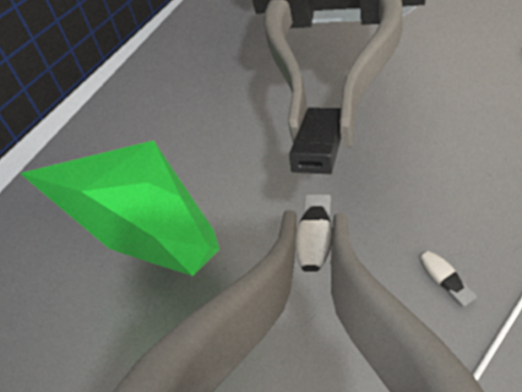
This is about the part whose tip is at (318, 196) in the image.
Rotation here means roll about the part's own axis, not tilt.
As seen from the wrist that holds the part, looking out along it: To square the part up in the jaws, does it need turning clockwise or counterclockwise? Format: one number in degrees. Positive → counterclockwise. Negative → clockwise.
-7.1
